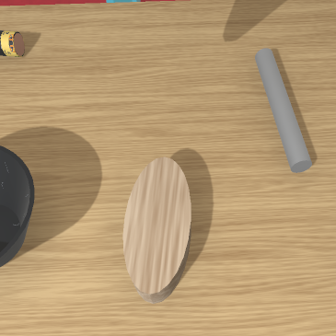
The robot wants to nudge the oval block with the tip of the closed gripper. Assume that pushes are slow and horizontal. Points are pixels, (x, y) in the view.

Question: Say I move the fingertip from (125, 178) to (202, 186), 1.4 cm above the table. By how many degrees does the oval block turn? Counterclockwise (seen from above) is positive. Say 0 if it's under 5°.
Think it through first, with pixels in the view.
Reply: In the view, it goes mostly right.
The center of mass is at (159, 226).
The push's line passes above the center of mass.
Pushing right, above the center of mass, turns it clockwise.
Answer: -41
